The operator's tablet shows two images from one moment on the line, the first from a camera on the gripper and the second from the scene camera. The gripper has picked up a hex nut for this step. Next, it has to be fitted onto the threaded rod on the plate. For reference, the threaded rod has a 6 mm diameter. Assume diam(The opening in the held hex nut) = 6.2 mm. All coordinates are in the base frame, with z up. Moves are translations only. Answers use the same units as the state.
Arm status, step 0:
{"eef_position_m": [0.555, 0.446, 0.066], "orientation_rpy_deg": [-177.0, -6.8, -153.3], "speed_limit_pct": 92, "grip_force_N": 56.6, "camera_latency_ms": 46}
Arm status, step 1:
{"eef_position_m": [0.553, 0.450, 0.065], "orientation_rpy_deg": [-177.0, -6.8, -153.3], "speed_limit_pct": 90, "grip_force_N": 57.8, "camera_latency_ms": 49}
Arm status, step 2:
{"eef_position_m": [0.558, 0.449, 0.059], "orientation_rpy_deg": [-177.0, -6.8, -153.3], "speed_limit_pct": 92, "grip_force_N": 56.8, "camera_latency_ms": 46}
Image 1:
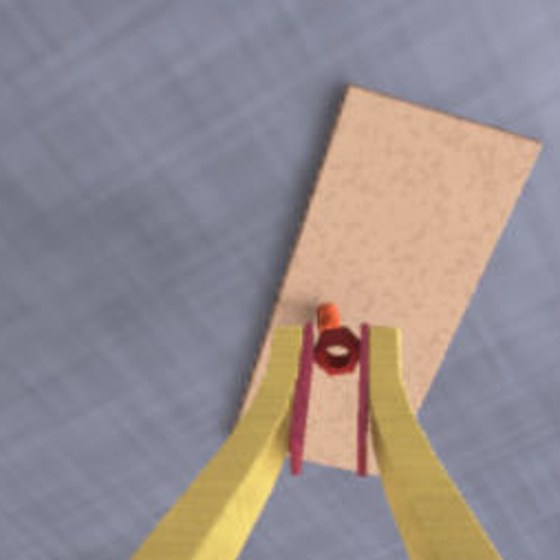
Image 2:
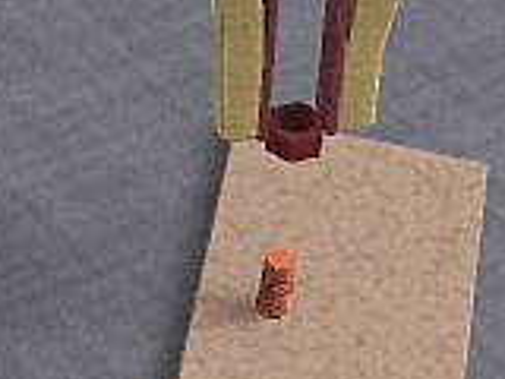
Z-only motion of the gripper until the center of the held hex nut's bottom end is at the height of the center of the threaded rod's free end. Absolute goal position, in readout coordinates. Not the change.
[0.558, 0.449, 0.041]

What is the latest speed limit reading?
92%

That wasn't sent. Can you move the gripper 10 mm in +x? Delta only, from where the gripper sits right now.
[0.010, 0.000, 0.000]
